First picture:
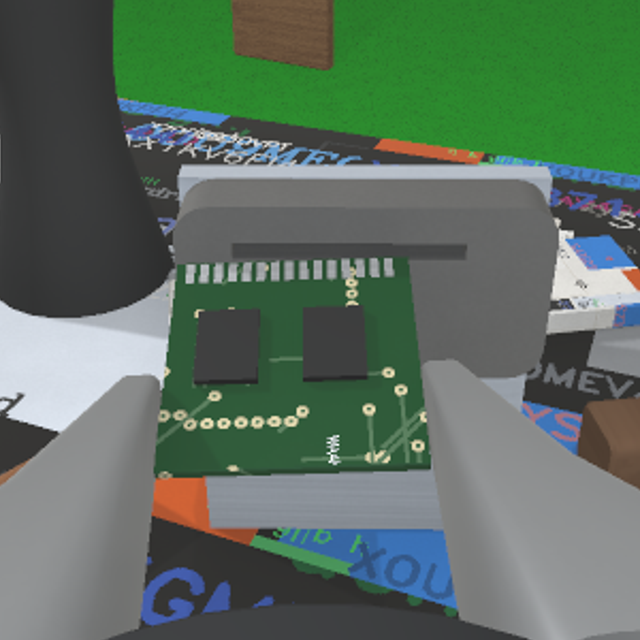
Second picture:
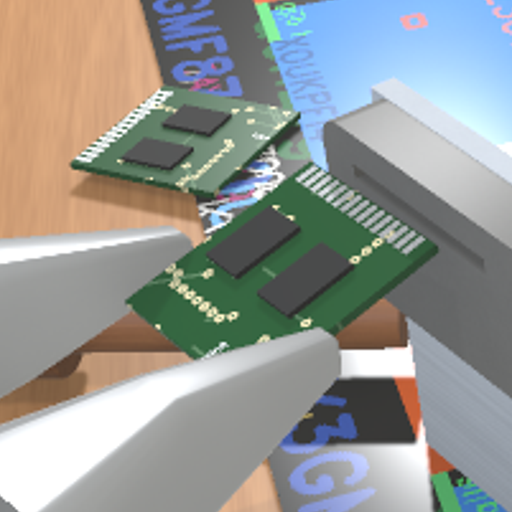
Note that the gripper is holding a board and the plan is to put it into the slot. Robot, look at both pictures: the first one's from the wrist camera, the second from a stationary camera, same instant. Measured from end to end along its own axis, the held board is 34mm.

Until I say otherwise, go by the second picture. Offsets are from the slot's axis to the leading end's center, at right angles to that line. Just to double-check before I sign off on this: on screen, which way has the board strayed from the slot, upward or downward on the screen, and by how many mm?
Upward, 4.4 mm
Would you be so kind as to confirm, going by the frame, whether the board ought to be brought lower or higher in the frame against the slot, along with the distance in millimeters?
Lower, 4.4 mm
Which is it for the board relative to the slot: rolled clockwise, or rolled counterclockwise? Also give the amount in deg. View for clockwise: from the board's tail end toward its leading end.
Counterclockwise, 1.5 degrees
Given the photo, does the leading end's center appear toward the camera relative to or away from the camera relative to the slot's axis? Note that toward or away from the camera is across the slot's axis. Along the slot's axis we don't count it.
Away
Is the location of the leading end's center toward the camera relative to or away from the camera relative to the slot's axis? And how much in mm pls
Away, 6.7 mm
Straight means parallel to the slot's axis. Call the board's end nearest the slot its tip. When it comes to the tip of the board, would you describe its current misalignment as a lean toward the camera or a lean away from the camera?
Toward
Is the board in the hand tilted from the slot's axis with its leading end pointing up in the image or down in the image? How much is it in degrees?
Up, 13.3 degrees
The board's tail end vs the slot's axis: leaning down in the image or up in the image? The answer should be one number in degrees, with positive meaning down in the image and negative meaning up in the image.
+13.3
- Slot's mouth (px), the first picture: x=348, y=251
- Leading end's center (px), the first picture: x=292, y=263
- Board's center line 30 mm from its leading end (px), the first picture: x=292, y=440
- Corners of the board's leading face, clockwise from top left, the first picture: x=177, y=263, x=408, y=255, x=407, y=263, x=179, y=270
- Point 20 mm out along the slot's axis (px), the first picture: x=350, y=330
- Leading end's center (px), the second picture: x=373, y=204
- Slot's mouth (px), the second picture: x=417, y=217
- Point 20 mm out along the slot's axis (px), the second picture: x=296, y=273
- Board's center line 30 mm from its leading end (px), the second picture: x=209, y=332
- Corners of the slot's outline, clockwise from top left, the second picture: x=352, y=163, x=483, y=259, x=485, y=274, x=355, y=178
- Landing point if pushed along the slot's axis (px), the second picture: x=387, y=198
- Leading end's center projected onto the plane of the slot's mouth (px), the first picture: x=293, y=255
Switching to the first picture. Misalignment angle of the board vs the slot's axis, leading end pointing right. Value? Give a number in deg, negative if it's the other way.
-2.2
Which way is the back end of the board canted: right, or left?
It's canted right.
